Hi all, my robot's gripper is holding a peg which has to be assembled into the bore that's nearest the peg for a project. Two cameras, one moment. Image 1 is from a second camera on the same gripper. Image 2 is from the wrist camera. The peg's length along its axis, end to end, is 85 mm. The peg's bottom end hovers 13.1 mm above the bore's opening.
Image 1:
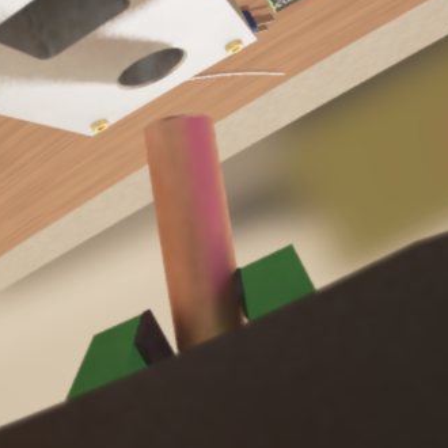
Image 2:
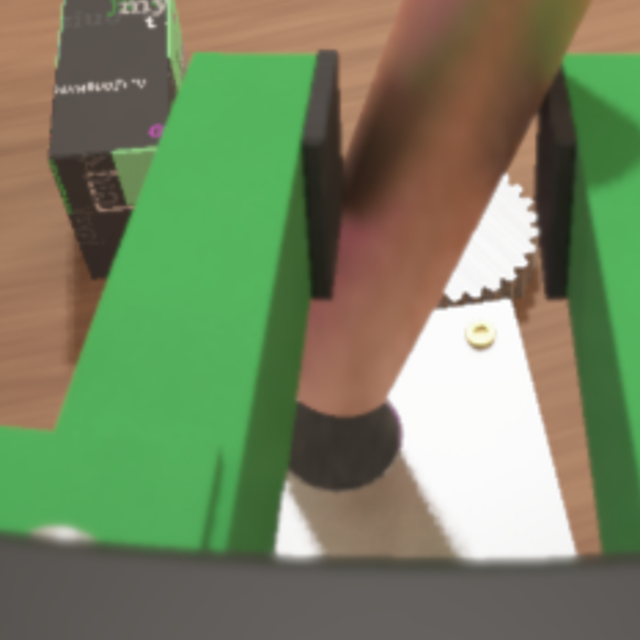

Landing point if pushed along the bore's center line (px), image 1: x=154, y=74
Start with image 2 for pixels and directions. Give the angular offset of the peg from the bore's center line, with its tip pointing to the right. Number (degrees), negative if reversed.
-17
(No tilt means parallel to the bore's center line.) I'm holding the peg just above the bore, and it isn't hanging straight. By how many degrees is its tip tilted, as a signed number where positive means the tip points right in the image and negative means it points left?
-17°
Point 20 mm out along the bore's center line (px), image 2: x=327, y=363
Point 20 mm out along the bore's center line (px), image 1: x=188, y=144
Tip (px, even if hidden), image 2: x=335, y=365
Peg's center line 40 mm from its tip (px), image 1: x=204, y=293
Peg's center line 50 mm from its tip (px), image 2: x=442, y=121
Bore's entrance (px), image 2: x=339, y=434
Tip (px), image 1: x=177, y=122
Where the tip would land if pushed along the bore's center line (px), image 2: x=342, y=411
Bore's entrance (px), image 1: x=152, y=69
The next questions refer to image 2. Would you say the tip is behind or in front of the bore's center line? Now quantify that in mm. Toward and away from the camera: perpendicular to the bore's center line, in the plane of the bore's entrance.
Behind, 4 mm
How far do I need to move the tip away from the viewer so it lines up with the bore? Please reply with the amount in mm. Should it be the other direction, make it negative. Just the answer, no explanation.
-4
